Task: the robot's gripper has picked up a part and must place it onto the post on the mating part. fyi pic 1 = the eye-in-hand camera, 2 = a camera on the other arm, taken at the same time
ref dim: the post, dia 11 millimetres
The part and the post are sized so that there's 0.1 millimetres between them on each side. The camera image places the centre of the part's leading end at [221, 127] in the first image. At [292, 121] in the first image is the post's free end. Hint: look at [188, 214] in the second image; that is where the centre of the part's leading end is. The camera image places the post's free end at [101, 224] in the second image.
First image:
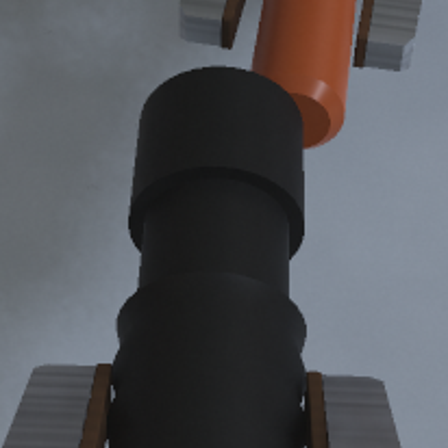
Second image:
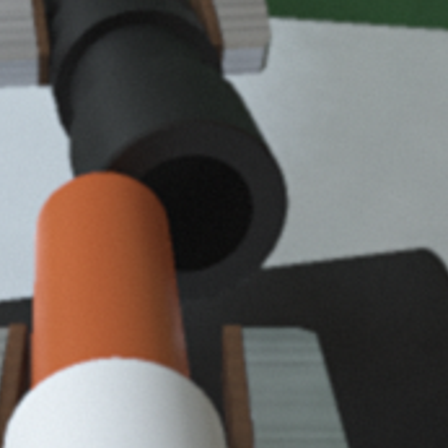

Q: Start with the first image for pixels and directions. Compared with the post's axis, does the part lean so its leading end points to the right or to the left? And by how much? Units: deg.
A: 6° left
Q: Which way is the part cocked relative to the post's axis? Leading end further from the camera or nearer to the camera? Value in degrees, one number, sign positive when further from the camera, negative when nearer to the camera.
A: 0
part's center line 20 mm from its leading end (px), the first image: [214, 269]
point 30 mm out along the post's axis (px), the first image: [262, 340]
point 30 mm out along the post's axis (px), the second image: [93, 84]
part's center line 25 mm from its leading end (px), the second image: [144, 102]
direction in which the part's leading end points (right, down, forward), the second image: [0.16, 0.46, -0.87]
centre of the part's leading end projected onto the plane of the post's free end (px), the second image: [190, 225]
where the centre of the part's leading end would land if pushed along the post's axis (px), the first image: [223, 116]
